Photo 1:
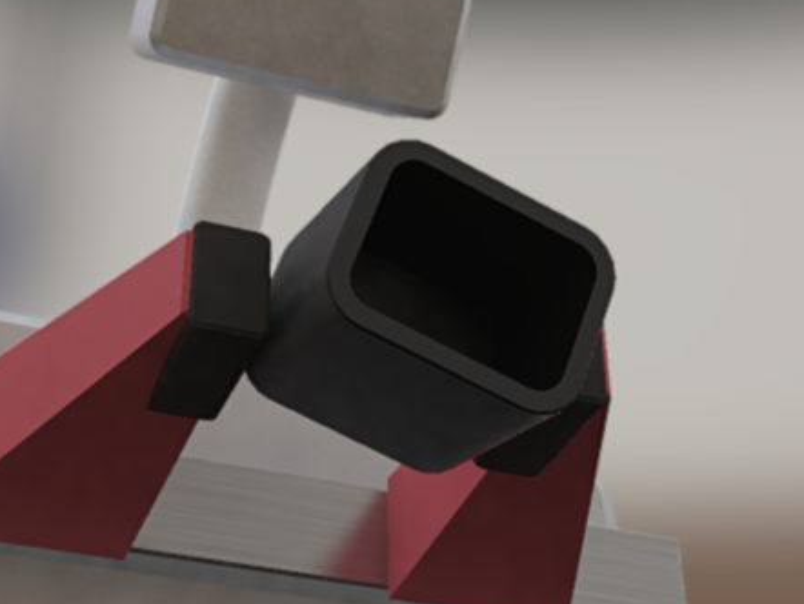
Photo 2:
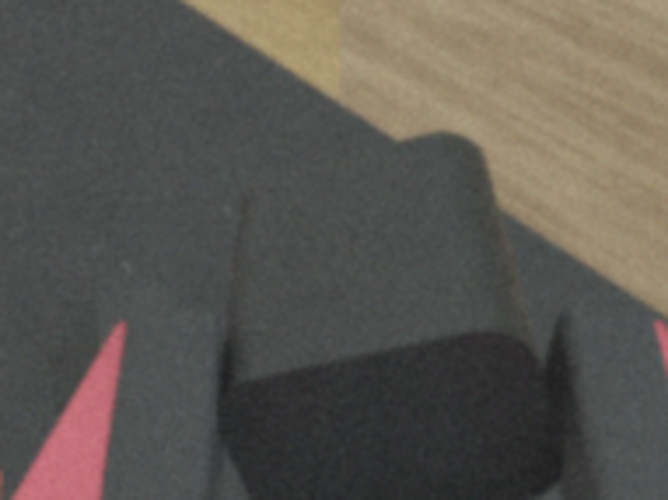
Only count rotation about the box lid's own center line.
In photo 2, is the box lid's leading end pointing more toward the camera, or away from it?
away

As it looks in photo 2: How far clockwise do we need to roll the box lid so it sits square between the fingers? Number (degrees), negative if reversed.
16.0

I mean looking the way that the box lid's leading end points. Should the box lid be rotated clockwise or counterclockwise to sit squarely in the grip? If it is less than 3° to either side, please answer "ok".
clockwise

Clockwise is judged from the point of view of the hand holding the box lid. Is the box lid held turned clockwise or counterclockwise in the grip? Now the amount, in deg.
counterclockwise, 16.0°

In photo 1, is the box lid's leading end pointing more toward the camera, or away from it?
toward

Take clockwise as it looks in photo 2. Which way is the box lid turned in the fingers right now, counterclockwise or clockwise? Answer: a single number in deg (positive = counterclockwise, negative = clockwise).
16.0
